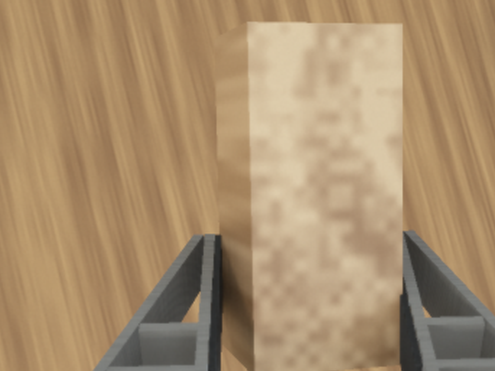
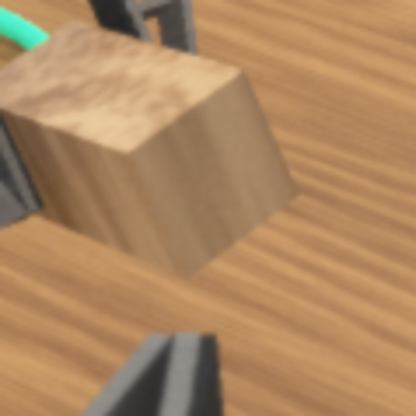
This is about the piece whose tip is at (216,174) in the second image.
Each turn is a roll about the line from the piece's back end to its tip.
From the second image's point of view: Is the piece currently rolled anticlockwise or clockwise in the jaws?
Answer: anticlockwise

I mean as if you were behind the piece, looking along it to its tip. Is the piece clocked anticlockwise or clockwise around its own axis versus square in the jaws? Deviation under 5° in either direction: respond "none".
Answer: clockwise
